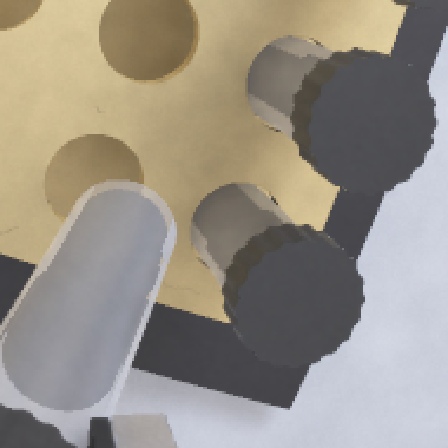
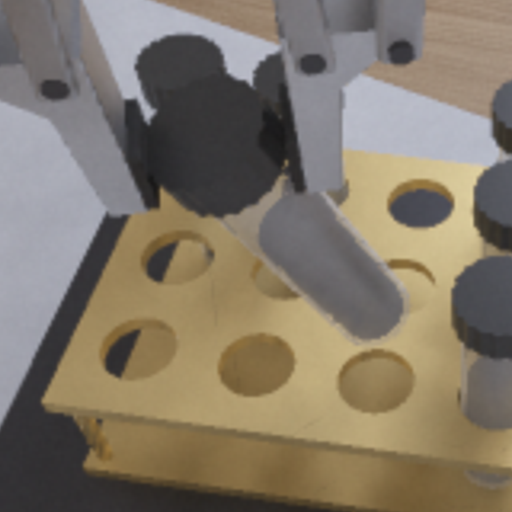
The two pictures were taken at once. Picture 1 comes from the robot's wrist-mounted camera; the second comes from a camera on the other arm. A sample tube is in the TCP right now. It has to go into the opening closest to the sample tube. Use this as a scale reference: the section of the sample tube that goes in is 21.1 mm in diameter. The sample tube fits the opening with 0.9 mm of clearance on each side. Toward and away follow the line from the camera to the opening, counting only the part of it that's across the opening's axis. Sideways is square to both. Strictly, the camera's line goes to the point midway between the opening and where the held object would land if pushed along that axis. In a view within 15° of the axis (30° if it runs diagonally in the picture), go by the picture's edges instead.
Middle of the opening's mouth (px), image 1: (94, 183)
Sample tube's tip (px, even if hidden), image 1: (123, 227)
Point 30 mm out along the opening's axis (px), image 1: (111, 221)
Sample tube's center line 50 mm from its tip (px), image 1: (56, 367)
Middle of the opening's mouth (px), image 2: (376, 380)
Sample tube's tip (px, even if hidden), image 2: (375, 311)
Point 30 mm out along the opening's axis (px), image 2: (368, 320)
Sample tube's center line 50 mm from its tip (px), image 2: (291, 225)
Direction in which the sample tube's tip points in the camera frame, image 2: [0.26, 0.36, 0.89]
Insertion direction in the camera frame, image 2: [-0.03, 0.58, 0.82]
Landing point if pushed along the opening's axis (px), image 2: (382, 380)
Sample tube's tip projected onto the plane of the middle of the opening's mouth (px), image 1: (102, 184)
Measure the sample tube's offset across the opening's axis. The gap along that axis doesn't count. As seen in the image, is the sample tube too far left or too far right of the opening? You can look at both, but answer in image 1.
Too far right
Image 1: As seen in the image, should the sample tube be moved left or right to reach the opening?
Left
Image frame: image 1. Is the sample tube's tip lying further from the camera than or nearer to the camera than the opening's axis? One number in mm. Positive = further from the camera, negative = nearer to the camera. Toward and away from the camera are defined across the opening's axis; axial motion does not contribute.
1.0
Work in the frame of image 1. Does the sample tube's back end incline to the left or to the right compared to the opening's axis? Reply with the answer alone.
Left
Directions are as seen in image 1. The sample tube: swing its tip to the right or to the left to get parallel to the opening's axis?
Left
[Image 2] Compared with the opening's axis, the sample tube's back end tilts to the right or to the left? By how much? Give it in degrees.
Left, 19.2°
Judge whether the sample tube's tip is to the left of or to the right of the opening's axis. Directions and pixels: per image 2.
Right
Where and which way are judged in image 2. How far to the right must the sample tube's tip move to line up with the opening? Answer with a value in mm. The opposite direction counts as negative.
-2.0
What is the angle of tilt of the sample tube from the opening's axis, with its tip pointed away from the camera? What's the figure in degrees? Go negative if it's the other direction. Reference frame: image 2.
10.2
